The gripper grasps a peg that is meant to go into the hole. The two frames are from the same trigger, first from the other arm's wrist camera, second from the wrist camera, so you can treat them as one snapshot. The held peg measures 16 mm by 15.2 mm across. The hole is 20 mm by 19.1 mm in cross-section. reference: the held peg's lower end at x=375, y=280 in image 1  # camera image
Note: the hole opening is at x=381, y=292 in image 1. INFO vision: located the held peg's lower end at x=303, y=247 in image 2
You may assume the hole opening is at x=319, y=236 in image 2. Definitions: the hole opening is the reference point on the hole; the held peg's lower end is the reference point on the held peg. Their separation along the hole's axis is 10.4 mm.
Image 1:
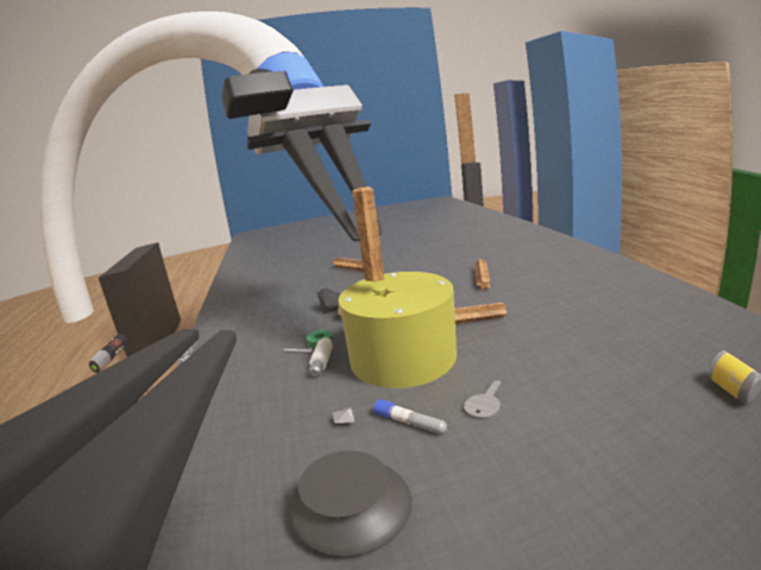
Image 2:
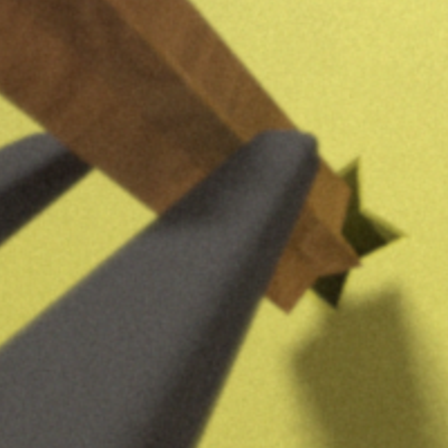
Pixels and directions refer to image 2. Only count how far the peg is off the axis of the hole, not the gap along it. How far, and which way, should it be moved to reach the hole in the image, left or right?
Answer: 2.0 mm left

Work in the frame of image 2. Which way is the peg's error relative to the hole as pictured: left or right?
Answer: Right

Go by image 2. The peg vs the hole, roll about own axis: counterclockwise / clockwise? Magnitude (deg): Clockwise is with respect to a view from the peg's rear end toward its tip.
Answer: Clockwise, 18°

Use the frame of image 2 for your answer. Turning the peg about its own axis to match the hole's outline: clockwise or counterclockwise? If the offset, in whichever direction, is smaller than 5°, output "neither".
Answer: Counterclockwise

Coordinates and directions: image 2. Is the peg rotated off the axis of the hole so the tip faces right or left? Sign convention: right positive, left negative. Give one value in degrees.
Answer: 0

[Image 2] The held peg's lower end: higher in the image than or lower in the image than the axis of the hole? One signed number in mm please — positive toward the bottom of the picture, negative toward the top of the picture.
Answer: 4.6

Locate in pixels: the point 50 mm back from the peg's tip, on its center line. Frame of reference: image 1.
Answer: x=366, y=220

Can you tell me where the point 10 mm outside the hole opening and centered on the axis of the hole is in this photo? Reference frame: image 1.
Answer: x=380, y=281

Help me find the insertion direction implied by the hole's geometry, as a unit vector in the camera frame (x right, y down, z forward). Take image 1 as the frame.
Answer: [0.12, 0.93, 0.36]

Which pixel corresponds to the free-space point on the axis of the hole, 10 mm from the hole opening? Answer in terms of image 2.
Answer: x=294, y=211

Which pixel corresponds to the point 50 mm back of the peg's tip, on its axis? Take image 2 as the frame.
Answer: x=120, y=75

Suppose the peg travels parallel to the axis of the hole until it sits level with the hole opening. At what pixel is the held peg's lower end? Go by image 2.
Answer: x=329, y=271

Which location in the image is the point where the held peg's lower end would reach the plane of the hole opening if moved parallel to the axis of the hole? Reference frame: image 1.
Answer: x=376, y=291

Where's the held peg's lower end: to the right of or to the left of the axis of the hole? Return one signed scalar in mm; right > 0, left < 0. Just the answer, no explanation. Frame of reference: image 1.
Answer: -4.0

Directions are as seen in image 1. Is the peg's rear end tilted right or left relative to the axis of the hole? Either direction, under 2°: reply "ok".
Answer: ok
